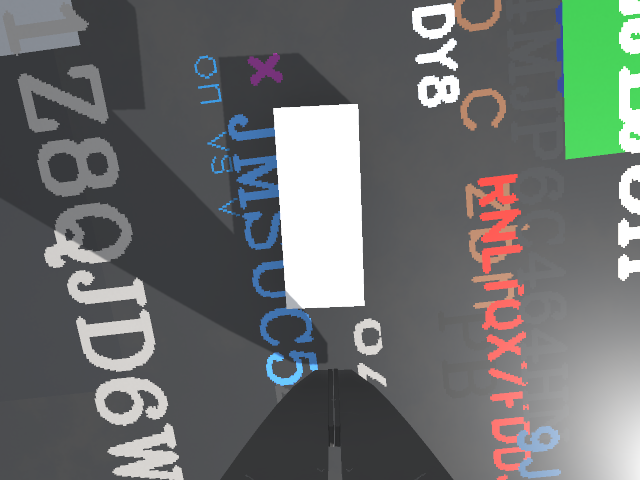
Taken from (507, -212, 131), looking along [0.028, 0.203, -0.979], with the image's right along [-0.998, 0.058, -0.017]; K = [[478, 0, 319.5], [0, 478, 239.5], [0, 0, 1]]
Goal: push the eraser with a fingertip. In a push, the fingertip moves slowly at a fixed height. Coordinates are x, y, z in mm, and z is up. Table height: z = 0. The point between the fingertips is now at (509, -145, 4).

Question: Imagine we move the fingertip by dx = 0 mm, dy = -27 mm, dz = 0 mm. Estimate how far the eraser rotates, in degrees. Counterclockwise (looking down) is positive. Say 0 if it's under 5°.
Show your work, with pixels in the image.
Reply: The push goes from (333, 377) to (326, 288).
In the image, it goes mostly up.
The center of mass is at (321, 207).
The push's line passes through the center of mass.
Pushing up, through the center of mass, slides it with almost no turn.
Answer: 0
